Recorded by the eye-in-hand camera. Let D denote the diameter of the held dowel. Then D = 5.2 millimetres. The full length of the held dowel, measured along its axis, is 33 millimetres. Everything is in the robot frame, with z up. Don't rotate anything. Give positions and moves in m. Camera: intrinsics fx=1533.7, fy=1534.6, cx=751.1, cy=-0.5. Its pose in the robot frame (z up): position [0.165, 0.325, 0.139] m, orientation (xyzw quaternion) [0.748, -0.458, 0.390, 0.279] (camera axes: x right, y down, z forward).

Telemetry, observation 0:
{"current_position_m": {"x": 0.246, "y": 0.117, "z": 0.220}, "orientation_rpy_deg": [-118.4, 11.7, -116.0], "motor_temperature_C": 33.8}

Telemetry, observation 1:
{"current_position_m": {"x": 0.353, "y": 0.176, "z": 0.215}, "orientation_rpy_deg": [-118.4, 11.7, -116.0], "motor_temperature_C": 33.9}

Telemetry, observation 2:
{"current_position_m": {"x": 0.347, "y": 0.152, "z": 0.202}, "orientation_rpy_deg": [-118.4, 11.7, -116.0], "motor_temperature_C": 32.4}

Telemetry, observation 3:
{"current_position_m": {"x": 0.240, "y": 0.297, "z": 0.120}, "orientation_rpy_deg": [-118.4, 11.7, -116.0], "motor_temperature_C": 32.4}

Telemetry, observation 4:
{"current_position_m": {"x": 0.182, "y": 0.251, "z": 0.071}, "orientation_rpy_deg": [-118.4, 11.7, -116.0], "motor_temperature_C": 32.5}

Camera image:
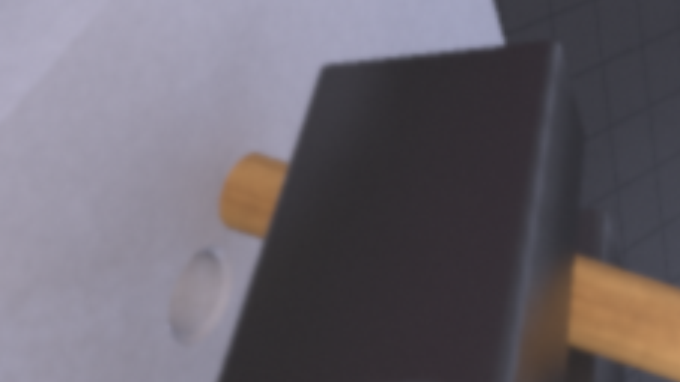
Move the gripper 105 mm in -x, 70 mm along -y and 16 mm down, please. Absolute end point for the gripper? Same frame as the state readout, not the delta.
{"x": 0.077, "y": 0.181, "z": 0.055}

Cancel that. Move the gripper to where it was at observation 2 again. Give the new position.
{"x": 0.347, "y": 0.152, "z": 0.202}

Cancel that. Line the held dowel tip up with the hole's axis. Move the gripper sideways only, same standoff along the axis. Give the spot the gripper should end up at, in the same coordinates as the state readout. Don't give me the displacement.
{"x": 0.175, "y": 0.251, "z": 0.071}
